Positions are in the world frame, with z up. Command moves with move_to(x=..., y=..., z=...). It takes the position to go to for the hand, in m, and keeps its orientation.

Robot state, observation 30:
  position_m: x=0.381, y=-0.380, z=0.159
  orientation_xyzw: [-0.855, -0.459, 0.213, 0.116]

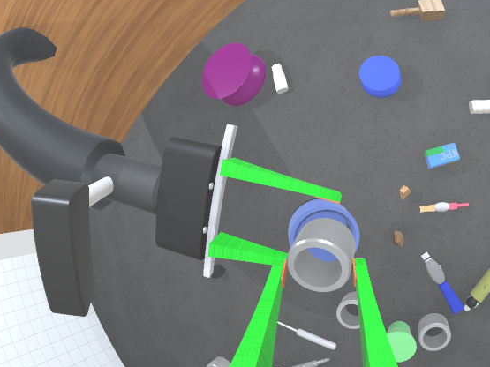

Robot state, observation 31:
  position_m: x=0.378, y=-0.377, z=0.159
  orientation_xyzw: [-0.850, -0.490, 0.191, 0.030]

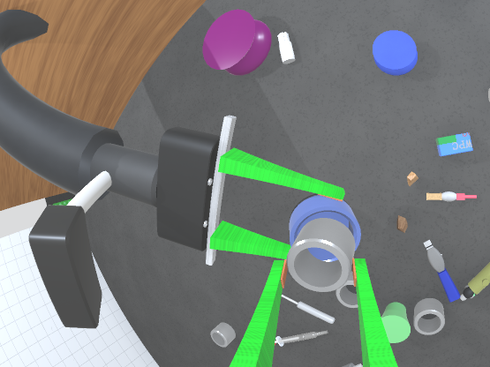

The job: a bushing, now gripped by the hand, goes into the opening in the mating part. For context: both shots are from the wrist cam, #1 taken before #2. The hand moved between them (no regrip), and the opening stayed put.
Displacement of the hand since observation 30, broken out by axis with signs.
x=-0.003, y=0.003, z=0.000
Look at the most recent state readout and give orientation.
[-0.850, -0.490, 0.191, 0.030]
